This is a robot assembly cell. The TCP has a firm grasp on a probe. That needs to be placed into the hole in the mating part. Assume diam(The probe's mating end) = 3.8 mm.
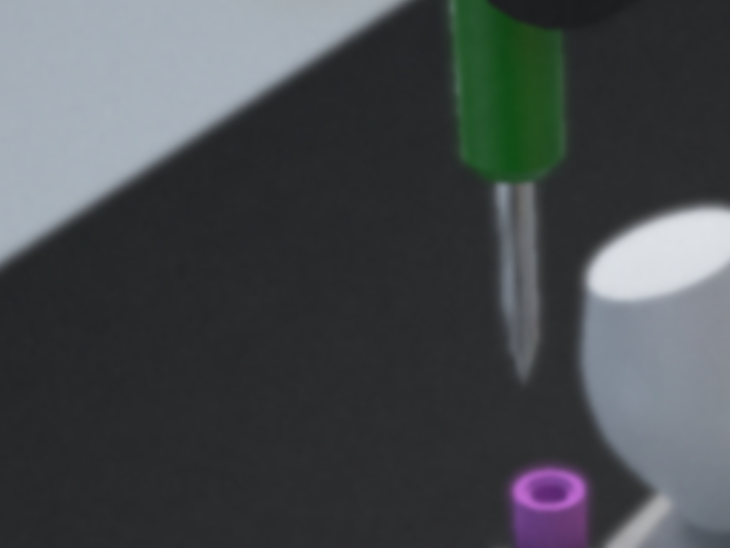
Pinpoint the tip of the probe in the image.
[523, 383]

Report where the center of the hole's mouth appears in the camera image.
[549, 489]

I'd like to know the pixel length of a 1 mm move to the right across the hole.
8.4

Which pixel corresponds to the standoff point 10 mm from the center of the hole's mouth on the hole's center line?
[547, 416]

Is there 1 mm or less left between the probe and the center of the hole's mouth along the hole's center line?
No

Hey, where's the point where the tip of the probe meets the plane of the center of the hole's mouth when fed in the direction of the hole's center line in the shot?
[527, 488]

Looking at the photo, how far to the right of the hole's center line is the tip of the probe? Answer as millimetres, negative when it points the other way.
-2.6

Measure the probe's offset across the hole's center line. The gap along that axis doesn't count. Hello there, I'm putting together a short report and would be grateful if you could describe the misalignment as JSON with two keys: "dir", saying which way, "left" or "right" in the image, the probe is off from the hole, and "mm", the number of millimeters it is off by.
{"dir": "left", "mm": 2.6}

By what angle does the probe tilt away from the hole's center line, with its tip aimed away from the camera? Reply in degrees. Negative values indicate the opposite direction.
0.5

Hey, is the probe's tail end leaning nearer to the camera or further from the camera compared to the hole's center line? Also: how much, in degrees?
0.5 degrees nearer
